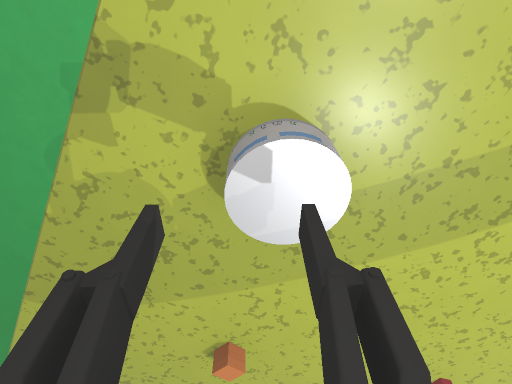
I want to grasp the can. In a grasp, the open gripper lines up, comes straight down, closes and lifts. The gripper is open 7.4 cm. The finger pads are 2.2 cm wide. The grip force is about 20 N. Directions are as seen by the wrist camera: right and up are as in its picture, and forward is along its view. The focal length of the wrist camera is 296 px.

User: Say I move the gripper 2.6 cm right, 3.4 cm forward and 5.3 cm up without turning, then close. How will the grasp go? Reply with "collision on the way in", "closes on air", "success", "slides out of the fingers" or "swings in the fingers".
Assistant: collision on the way in

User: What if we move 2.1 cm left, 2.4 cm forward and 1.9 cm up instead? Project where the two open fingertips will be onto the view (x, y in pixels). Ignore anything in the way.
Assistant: (140, 185) and (260, 185)

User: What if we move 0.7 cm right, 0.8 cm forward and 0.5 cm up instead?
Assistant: (179, 211) and (311, 210)
